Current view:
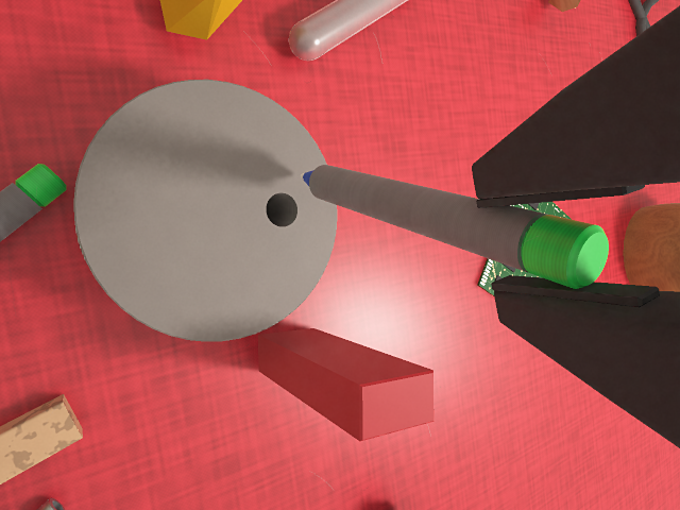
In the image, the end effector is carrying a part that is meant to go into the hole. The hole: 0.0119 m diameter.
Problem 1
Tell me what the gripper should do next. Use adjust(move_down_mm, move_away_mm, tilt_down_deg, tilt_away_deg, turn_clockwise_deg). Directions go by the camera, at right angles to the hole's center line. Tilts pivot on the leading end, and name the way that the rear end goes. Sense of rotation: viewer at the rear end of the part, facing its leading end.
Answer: adjust(10.0, -9.2, -15, 1, 0)
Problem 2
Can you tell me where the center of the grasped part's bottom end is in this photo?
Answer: (301, 175)
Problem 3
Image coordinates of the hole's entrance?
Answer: (282, 209)
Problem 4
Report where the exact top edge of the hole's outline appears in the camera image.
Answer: (277, 193)
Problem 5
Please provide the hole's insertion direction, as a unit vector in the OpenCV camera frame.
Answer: [-0.50, 0.00, 0.86]
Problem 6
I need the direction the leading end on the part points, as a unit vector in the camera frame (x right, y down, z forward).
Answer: [-0.53, -0.25, 0.81]
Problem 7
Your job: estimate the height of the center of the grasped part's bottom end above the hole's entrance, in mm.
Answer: 3
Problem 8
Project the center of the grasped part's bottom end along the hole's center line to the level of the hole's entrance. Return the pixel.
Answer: (298, 176)
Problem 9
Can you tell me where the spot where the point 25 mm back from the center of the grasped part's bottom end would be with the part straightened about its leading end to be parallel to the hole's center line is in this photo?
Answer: (337, 164)
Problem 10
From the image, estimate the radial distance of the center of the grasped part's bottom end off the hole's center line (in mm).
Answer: 14
